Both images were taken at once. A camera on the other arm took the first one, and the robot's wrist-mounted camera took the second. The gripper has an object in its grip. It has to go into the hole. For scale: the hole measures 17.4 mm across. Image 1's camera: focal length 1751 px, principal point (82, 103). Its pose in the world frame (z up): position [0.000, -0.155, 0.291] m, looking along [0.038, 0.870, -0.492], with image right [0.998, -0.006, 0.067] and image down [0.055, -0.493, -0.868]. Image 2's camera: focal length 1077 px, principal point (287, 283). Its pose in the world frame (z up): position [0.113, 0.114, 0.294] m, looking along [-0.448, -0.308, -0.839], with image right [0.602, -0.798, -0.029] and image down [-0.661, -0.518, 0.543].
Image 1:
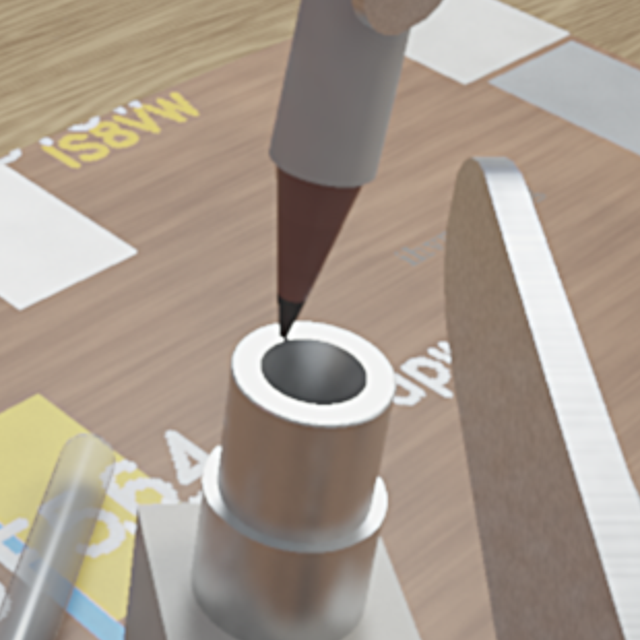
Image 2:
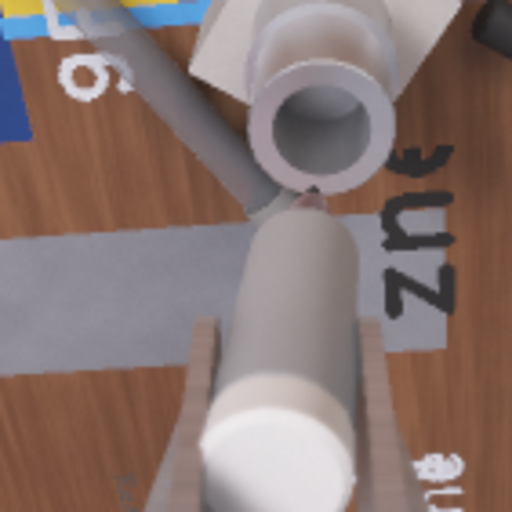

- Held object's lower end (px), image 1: (283, 336)
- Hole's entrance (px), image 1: (313, 371)
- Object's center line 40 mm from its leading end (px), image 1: (336, 99)
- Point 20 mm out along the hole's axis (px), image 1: (331, 266)
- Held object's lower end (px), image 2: (313, 190)
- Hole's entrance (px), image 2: (321, 131)
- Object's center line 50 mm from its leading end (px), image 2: (295, 321)
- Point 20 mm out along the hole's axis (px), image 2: (321, 184)
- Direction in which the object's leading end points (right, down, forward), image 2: [0.07, -0.42, 0.91]
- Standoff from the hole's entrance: 9 mm
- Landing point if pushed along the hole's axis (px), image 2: (314, 167)
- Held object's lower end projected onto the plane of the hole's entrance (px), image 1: (276, 381)

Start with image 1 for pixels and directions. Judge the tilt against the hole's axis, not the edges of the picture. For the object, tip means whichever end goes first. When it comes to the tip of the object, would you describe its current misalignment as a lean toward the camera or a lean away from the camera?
Toward

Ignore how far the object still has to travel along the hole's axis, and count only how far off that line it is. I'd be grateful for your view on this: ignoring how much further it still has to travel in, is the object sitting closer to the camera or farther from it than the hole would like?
closer

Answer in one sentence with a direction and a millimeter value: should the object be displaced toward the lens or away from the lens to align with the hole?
It should be displaced 4 mm away from the lens.

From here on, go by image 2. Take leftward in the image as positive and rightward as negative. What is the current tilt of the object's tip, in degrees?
-2°

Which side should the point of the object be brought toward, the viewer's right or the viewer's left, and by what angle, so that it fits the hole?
The viewer's left, 2°

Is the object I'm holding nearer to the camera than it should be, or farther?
It's farther than it should be.
